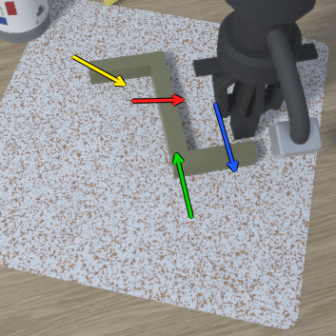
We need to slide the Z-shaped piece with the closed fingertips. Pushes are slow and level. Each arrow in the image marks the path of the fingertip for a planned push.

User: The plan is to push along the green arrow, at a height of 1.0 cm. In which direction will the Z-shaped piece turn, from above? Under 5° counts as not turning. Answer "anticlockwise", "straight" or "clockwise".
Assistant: straight
